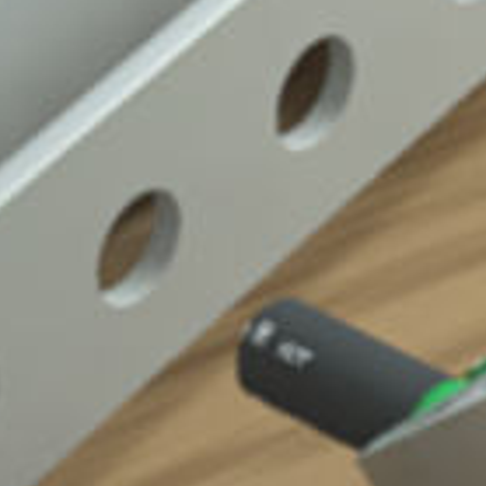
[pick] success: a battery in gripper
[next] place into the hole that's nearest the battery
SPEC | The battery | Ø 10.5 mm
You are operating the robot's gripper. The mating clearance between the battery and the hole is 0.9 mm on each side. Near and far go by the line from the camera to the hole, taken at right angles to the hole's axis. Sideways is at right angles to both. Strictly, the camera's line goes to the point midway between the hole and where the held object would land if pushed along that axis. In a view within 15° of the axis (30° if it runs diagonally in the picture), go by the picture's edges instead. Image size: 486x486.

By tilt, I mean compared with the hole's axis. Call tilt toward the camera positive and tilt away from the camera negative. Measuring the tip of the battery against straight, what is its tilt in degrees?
-7°
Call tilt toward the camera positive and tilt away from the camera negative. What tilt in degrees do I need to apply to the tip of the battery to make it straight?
+7°
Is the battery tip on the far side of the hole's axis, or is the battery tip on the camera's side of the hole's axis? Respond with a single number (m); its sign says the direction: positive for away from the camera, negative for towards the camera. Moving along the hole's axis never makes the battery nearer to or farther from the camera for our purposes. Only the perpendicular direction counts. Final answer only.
+0.0015
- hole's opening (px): [139, 247]
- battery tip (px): [272, 347]
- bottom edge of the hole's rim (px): [111, 304]
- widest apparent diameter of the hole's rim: 126 px
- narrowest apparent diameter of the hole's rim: 70 px
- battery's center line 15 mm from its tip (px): [380, 402]
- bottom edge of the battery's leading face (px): [248, 394]
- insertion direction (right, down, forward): [-0.78, -0.31, 0.54]
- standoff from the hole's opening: 0.0180 m
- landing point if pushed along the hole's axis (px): [133, 277]
